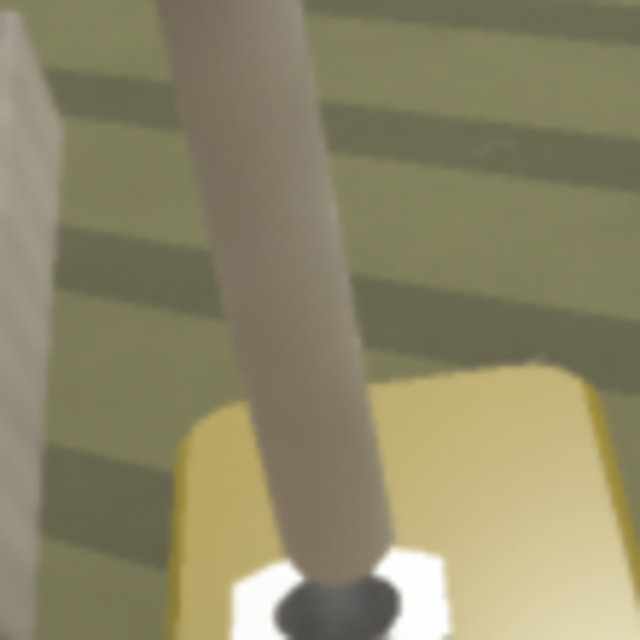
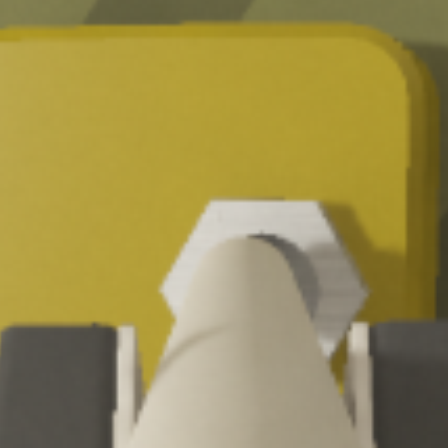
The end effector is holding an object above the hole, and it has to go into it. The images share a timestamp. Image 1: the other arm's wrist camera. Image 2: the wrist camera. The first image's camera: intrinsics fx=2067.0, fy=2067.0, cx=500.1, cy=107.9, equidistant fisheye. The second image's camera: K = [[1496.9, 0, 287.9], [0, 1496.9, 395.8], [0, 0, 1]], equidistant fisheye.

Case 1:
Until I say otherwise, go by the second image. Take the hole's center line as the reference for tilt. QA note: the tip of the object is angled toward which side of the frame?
Left
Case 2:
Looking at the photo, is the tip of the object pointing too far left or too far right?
It's pointing too far left.
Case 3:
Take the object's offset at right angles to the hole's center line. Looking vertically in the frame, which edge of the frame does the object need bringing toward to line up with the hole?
The bottom edge
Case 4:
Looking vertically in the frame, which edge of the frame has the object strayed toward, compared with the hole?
The top edge
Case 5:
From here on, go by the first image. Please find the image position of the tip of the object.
(338, 540)
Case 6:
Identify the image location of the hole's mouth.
(338, 609)
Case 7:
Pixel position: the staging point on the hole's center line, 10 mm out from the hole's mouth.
(323, 531)
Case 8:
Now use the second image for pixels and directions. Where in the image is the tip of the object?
(243, 286)
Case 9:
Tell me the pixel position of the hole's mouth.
(261, 291)
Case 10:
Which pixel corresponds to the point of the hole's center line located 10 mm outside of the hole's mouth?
(243, 299)
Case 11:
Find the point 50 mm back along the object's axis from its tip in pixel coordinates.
(243, 345)
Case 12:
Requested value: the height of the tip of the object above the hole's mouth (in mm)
8.3 mm
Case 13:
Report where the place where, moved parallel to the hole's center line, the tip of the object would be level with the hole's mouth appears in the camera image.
(258, 281)
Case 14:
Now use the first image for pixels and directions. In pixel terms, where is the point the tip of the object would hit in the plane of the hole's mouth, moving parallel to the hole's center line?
(350, 605)
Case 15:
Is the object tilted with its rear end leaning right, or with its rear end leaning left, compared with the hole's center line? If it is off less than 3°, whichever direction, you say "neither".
neither
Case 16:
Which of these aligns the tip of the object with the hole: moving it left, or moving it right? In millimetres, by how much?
left, 1.3 mm
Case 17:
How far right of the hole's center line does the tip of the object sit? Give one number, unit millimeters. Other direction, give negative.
1.3
